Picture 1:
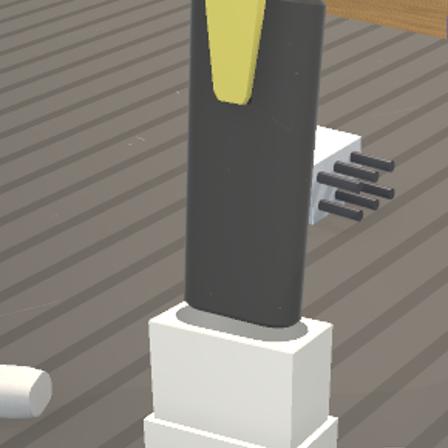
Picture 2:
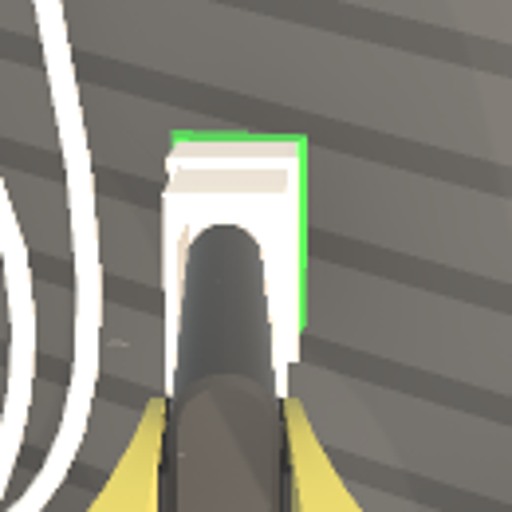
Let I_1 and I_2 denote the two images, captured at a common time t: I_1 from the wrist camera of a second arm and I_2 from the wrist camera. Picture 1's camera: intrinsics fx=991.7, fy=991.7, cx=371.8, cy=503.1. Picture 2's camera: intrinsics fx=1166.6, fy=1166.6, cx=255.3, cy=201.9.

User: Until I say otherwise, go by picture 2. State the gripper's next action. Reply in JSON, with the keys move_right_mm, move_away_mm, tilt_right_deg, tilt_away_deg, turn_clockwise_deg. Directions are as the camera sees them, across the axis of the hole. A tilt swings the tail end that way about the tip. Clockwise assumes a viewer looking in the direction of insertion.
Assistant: {"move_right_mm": -0.1, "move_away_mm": 0.0, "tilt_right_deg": -4, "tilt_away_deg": -1, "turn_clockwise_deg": -1}

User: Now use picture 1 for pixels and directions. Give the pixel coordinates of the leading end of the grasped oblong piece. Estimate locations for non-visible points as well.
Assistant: (241, 312)

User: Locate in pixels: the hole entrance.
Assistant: (241, 321)

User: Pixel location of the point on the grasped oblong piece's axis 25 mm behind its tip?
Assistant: (247, 212)

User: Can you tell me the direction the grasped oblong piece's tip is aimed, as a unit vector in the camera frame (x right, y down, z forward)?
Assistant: [-0.11, 0.88, 0.47]

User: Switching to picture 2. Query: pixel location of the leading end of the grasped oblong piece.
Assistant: (224, 304)

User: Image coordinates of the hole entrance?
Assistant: (224, 300)

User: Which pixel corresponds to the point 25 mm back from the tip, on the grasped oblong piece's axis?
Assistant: (224, 353)

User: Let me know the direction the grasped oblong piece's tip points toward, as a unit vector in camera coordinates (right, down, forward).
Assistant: [-0.03, -0.24, 0.97]

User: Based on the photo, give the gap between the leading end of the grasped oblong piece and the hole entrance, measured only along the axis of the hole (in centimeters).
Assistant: 0.2

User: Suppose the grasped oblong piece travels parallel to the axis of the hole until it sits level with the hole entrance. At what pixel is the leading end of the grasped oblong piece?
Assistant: (225, 300)

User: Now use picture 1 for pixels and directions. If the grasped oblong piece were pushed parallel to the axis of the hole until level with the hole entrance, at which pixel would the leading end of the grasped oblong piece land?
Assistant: (241, 321)
